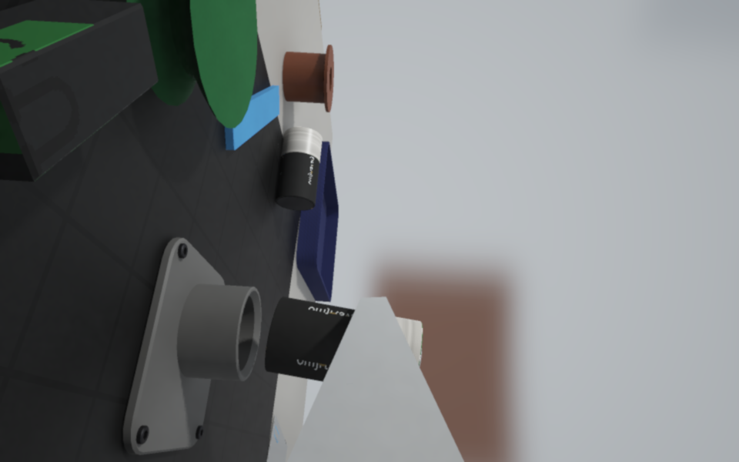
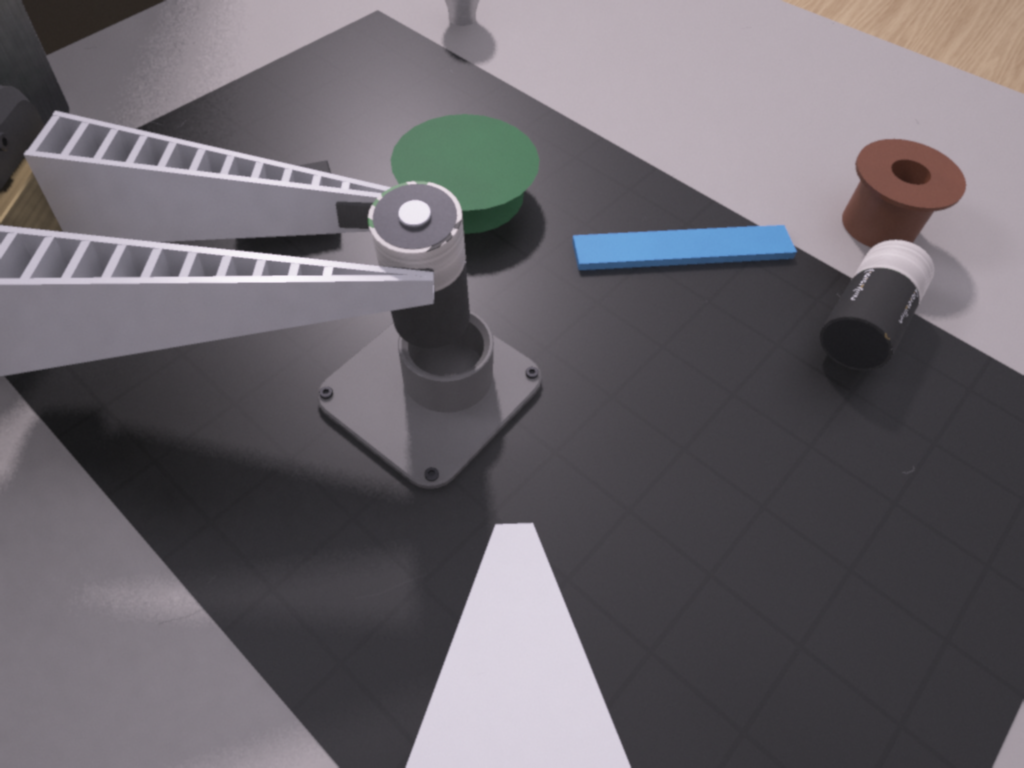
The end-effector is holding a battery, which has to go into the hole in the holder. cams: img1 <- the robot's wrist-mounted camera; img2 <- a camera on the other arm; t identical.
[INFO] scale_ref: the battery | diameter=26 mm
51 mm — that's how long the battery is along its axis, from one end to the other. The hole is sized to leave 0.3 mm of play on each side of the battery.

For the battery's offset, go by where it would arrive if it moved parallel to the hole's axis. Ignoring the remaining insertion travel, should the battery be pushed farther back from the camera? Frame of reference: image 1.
Yes.

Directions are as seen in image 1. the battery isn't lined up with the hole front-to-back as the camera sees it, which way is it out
forward, toward the camera

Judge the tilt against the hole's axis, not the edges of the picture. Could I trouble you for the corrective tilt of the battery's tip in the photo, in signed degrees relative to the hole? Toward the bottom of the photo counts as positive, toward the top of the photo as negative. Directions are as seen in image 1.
+6°

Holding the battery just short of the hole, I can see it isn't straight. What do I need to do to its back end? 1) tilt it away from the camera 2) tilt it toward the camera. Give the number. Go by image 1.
2

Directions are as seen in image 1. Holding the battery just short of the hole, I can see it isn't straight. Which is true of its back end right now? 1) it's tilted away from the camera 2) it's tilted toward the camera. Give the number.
1

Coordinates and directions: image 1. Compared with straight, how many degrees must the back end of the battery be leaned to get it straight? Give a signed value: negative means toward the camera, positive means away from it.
-2°
